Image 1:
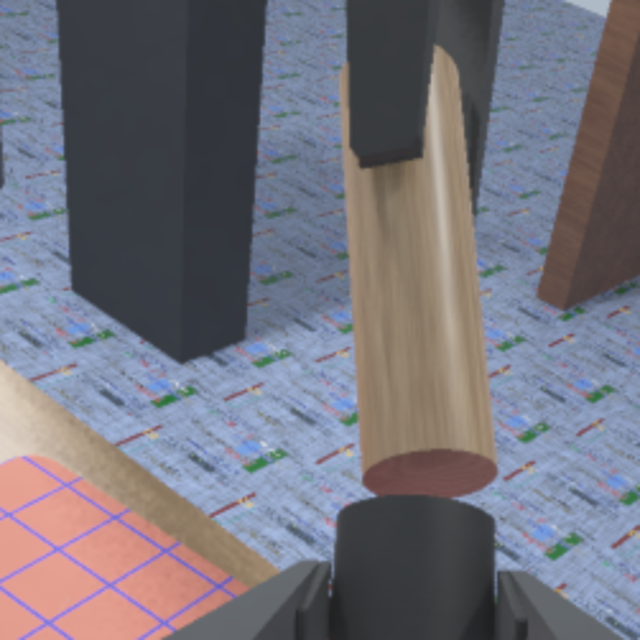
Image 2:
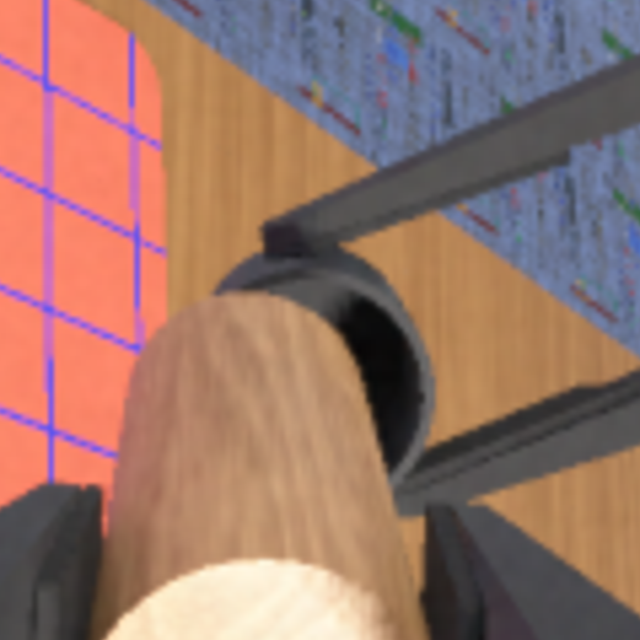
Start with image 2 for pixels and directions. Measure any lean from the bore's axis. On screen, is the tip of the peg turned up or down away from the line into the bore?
up
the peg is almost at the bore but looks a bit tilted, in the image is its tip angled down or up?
its tip is angled up.
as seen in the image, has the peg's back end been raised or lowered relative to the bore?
it's been lowered.
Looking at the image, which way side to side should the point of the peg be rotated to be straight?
Right
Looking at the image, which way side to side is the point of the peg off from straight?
Left
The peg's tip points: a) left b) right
a
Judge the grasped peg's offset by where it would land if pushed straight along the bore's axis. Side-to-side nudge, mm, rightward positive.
6.4 mm
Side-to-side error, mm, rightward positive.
-6.4 mm
